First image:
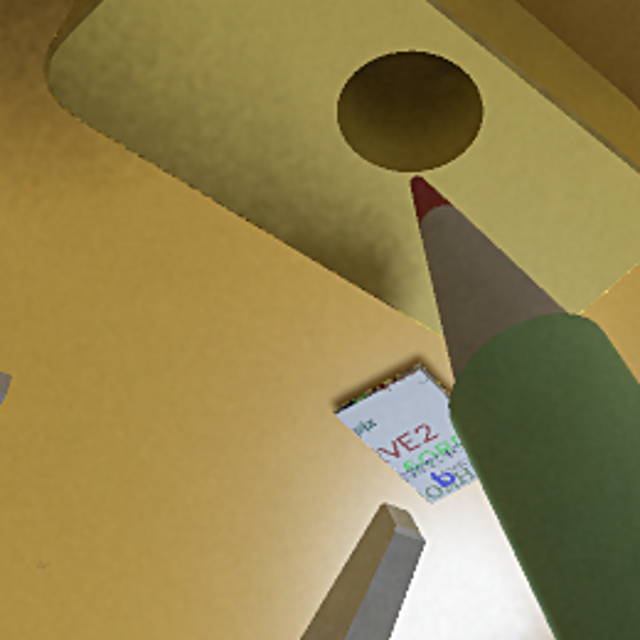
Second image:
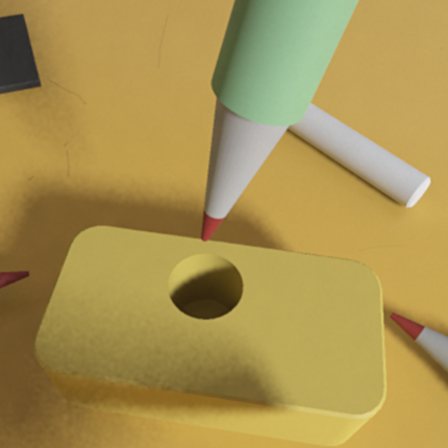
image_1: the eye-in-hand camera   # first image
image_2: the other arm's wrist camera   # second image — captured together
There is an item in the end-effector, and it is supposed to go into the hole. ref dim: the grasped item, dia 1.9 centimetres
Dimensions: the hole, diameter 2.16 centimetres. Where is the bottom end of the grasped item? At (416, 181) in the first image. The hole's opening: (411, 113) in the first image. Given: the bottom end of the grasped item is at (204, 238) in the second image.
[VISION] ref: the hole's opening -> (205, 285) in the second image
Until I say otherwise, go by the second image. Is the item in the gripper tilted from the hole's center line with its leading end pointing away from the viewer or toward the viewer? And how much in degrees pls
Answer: 8 degrees toward

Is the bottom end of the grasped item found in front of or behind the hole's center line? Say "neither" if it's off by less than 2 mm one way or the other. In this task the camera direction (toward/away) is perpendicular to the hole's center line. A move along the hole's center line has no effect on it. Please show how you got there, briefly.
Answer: The second image: leading end at (204, 238), hole at (205, 285)
The first image: leading end at (416, 181), hole at (411, 113)
Let g be the gap along the axis, d the offset away from the second image's camera, and s the offset to the right in the second image
s ≈ -0.6 mm
In the second image it looks 11.6 mm out along the axis: 0.5 g + 0.87 d = 11.6
In the first image it looks 9.3 mm out along the axis: 0.5 g - 0.7 d + 0.5 s = 9.3
Solving: g = 21.0 mm, d = 1.3 mm
Final answer: neither

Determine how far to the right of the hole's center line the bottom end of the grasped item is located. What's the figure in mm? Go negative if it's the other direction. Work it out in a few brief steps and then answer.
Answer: Leading end at (204, 238), hole at (205, 285)
Gap along the axis ≈ 21.1 mm
Pushed straight in, it lands at (203, 281)
Its miss has a component of 2.2 px to the left
Scale that way ≈ 3.51 px/mm
Offset = 2.2 / 3.51 = 0.6 mm
Final answer: -0.6

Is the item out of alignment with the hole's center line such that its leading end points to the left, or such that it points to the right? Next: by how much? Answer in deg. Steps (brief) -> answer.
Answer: Leading end at (204, 238)
50 mm back along its center line: (274, 53)
If it were straight, that would be at (207, 66)
The difference has a component of 69.1 px to the right
At about 5.8 px/mm, that's 69.1 / 5.8 = 11.9 mm
Its back end leans asin(11.9 / 50) = 14° that way, so its leading end points to the left
Final answer: 14 degrees left
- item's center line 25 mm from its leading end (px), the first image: (480, 291)
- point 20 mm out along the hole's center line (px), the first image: (414, 185)
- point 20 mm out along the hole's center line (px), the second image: (206, 245)
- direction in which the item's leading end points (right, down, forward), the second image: [-0.27, 0.64, 0.71]
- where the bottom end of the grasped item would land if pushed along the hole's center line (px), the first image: (413, 105)
